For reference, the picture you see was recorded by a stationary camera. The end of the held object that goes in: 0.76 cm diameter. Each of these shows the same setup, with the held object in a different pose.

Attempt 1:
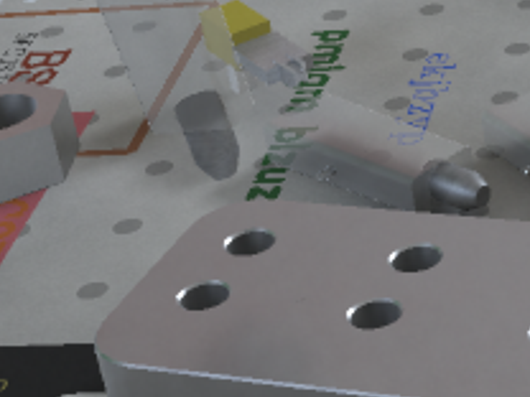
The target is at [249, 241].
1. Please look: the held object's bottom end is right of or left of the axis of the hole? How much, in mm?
left, 1.7 mm
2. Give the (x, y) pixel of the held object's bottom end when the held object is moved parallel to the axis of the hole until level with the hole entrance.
[243, 257]
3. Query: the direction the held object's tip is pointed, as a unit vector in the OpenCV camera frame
[0.26, 0.85, 0.45]
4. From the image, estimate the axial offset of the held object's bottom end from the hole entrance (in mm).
16.3 mm

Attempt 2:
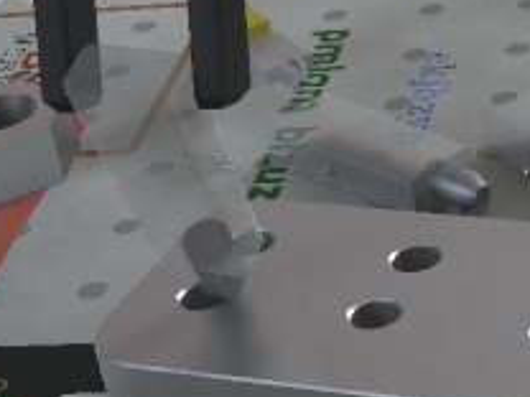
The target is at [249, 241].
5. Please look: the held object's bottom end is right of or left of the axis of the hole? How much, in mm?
left, 4.9 mm
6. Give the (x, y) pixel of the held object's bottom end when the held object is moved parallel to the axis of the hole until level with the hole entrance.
[230, 293]
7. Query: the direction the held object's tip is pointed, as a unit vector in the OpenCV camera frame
[0.17, 0.64, 0.75]
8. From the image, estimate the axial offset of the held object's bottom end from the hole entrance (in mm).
0.9 mm

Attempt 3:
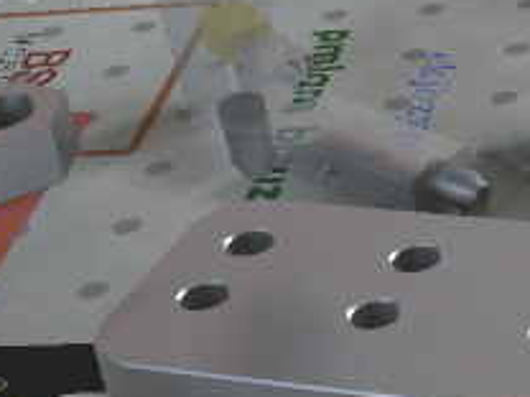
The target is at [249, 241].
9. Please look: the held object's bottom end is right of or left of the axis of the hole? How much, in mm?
right, 3.7 mm
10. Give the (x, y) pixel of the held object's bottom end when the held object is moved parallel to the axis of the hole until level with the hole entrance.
[271, 235]
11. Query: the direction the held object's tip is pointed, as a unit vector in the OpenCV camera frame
[0.16, 0.87, 0.47]
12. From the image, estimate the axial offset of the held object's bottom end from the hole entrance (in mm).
12.1 mm

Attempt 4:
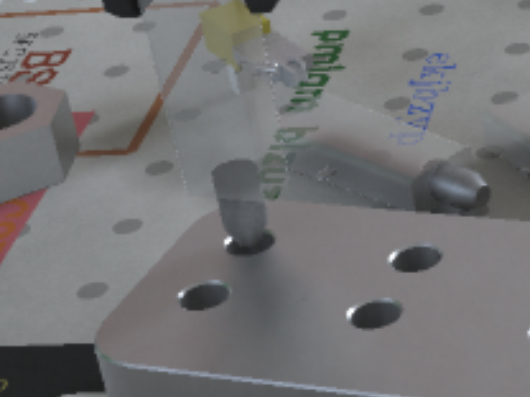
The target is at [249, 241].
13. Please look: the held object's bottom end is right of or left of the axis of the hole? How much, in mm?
0.0 mm
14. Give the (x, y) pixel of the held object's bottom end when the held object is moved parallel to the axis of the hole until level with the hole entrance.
[249, 241]
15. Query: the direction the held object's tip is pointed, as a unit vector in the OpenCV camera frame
[0.12, 0.87, 0.48]
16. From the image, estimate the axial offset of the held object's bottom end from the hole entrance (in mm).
0.5 mm

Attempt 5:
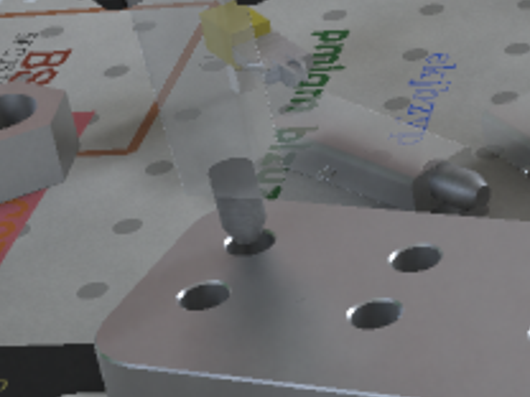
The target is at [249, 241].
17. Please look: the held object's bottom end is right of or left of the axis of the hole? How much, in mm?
left, 0.1 mm
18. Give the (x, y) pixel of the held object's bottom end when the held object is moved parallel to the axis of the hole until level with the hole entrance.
[249, 242]
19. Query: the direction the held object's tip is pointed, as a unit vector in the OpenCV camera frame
[0.16, 0.87, 0.47]
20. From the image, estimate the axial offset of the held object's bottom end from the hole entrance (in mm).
0.9 mm

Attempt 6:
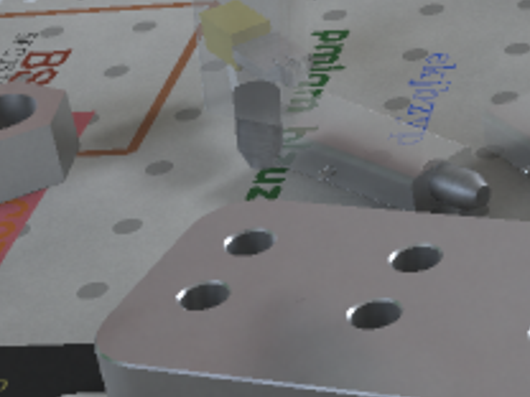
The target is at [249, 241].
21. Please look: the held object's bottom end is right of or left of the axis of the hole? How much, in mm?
right, 4.6 mm
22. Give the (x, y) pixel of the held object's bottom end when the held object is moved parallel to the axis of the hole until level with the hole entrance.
[278, 240]
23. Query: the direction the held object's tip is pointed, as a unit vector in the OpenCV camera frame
[0.00, 0.87, 0.50]
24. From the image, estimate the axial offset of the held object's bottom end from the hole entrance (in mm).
15.0 mm

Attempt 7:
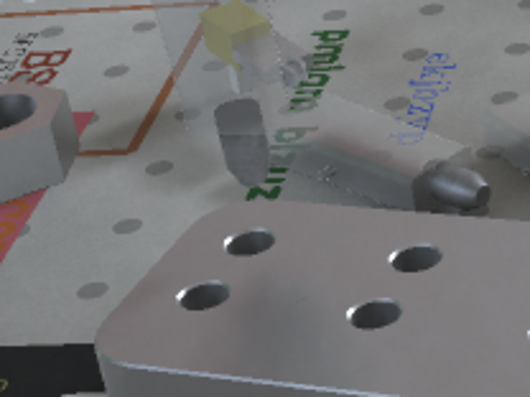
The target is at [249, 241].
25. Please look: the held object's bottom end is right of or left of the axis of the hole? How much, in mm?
right, 2.8 mm
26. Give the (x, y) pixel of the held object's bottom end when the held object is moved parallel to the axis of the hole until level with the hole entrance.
[265, 235]
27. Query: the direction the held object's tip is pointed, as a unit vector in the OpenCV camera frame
[0.16, 0.90, 0.40]
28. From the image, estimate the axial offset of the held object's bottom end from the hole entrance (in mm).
10.6 mm

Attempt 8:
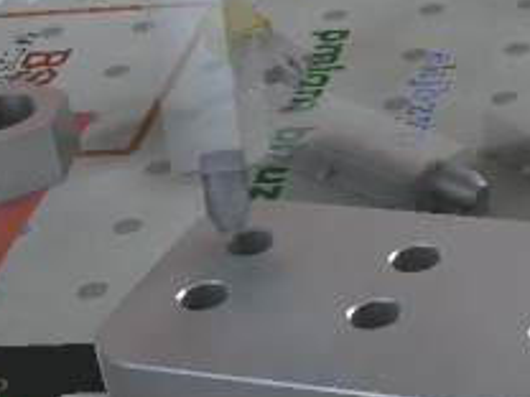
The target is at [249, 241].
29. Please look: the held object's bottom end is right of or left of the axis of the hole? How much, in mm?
left, 2.6 mm
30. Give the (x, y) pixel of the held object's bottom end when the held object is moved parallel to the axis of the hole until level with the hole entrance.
[233, 237]
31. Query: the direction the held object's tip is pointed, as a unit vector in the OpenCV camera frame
[0.13, 0.99, 0.09]
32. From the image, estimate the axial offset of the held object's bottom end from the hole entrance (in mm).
1.3 mm
